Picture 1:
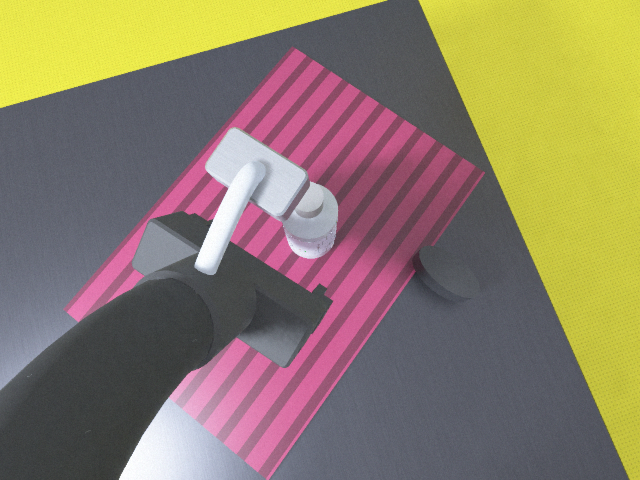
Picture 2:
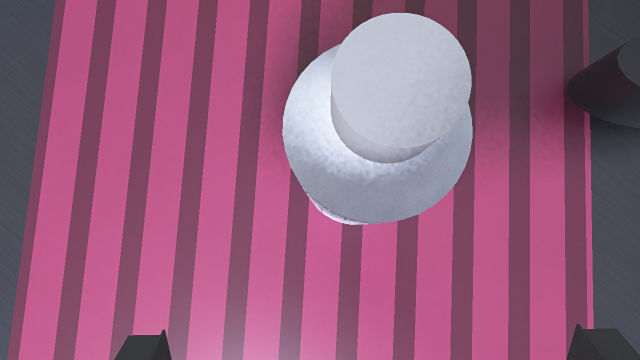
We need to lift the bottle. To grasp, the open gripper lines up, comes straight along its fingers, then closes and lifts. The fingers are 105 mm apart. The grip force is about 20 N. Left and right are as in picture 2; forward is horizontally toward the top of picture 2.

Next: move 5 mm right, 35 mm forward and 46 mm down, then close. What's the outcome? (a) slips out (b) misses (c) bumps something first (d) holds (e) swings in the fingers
a

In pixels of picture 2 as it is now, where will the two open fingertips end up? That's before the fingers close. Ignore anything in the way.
(231, 225) and (505, 220)

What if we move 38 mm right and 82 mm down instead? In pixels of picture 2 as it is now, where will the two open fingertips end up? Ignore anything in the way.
(318, 302) and (548, 298)

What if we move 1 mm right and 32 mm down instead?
(210, 327) and (517, 323)
